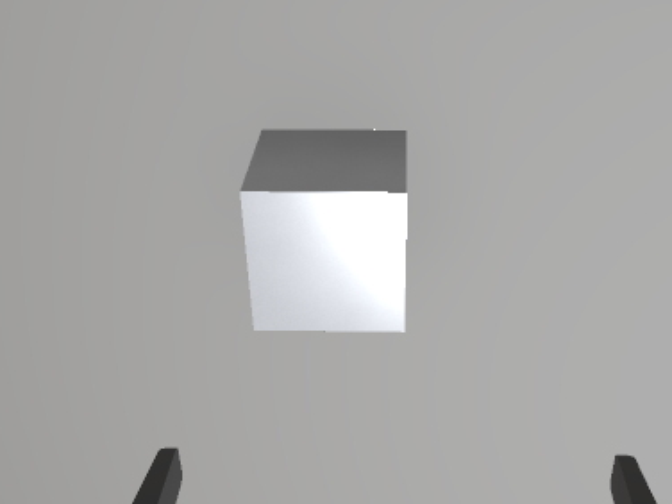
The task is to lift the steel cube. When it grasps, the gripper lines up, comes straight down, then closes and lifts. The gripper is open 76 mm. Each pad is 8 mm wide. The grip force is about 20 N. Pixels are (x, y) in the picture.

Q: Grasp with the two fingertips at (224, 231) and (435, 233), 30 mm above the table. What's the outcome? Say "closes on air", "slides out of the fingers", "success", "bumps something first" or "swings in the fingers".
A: success
